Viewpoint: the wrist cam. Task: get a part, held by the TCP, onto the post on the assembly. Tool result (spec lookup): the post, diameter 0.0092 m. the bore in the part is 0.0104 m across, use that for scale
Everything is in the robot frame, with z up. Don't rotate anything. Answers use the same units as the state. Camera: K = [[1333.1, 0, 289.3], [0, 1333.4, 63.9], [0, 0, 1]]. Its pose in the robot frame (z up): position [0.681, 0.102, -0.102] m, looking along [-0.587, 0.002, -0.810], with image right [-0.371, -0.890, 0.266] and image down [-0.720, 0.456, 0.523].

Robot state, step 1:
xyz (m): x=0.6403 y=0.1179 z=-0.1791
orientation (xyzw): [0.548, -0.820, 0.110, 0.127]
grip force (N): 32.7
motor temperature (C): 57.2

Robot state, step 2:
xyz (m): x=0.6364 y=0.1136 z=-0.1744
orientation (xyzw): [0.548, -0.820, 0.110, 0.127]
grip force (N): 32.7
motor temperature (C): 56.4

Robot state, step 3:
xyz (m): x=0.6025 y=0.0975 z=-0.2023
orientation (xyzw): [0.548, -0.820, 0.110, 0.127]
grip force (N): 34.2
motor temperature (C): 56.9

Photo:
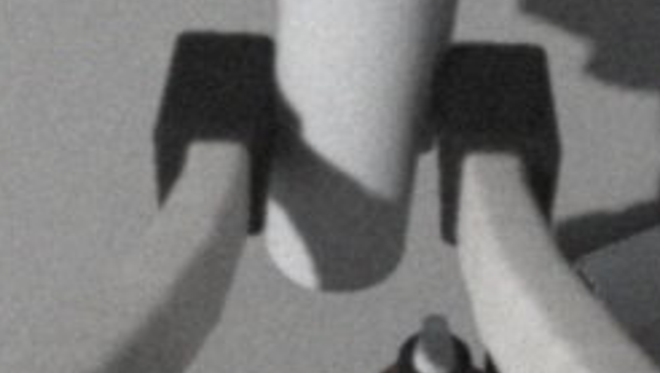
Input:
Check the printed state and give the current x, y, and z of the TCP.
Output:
x=0.6025 y=0.0975 z=-0.2023
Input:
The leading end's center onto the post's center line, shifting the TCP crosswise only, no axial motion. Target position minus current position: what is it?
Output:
x=-0.0032 y=-0.0092 z=0.0031
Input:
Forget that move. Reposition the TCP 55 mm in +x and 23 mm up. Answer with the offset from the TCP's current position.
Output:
x=0.0550 y=0.0000 z=0.0230
